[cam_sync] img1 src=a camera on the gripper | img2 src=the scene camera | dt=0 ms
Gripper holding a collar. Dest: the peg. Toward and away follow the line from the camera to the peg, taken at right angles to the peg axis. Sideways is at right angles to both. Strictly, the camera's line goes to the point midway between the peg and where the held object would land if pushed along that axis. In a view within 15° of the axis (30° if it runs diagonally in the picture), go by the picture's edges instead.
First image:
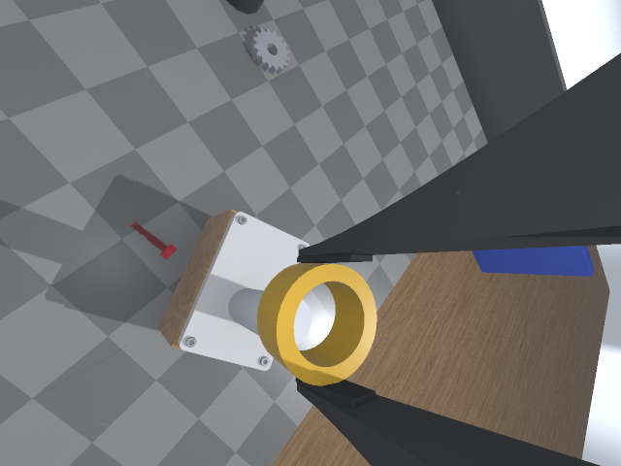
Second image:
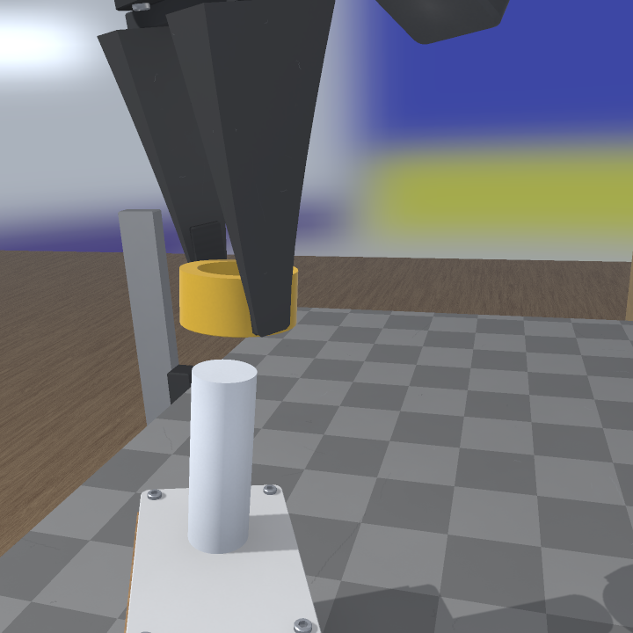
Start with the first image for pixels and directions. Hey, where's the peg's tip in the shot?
(288, 321)
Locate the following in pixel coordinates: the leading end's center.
(305, 313)
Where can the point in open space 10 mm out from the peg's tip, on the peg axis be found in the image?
(299, 324)
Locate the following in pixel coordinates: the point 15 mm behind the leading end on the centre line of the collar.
(326, 321)
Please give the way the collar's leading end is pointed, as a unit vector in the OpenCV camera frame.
[-0.48, 0.06, 0.87]
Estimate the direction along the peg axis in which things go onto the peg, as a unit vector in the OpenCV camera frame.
[-0.48, 0.12, 0.87]
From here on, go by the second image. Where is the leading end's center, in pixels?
(238, 322)
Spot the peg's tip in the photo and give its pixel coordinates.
(224, 370)
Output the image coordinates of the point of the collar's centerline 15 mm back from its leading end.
(239, 277)
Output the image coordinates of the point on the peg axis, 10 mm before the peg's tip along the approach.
(225, 343)
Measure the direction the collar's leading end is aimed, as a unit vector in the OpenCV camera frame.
[-0.04, 0.97, 0.24]
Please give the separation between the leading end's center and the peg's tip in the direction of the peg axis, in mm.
19.0 mm
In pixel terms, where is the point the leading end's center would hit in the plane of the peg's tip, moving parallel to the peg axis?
(236, 375)
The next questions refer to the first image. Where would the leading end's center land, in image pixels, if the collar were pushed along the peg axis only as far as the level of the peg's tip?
(285, 308)
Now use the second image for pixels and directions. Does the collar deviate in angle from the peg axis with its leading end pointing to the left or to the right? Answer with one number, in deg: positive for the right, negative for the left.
2
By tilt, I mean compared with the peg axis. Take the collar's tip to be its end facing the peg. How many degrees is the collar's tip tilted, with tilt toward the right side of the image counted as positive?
2°
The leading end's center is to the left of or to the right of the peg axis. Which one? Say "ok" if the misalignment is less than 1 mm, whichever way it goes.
Right
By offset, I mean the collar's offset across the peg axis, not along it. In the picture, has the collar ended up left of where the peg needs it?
No
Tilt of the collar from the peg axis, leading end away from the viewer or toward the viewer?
Toward
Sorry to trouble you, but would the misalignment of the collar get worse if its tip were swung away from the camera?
No
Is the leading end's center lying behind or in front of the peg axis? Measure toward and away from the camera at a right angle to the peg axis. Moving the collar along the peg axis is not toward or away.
In front
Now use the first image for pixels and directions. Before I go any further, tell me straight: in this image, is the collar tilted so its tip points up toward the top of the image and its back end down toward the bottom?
Yes
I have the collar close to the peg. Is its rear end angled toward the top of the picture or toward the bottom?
Bottom
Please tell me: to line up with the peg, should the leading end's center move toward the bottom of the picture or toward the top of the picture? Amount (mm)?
Down, 4.8 mm
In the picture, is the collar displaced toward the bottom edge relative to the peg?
No
